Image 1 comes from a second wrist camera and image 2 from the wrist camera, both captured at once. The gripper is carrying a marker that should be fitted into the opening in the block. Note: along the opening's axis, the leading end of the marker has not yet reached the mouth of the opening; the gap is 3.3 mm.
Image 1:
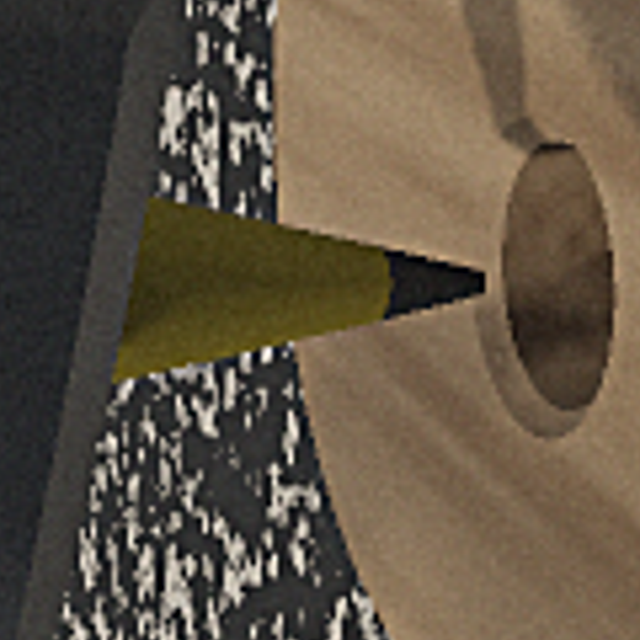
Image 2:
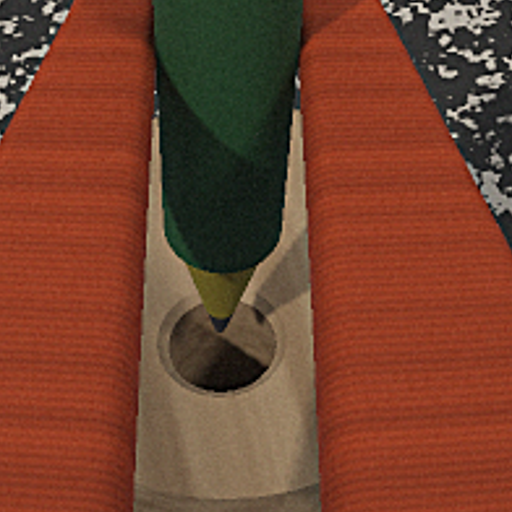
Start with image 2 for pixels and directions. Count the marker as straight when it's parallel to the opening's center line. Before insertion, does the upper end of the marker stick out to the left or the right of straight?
right
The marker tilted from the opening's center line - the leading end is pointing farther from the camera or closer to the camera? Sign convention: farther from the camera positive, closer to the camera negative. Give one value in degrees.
0.6
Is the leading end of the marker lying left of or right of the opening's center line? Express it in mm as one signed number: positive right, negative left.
0.0
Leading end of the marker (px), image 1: (480,282)
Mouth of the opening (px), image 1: (538,277)
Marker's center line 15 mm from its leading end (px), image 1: (201,285)
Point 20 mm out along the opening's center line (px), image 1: (163,309)
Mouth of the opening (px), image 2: (221,340)
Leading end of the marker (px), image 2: (220,328)
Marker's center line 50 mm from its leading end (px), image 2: (226,58)
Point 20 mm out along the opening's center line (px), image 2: (209,257)
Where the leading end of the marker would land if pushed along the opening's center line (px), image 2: (222,340)
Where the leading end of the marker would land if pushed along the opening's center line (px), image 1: (538,277)
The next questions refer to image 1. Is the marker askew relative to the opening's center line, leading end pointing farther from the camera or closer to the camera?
Farther
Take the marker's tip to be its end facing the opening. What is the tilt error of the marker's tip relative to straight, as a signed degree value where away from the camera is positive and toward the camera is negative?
+2.5°
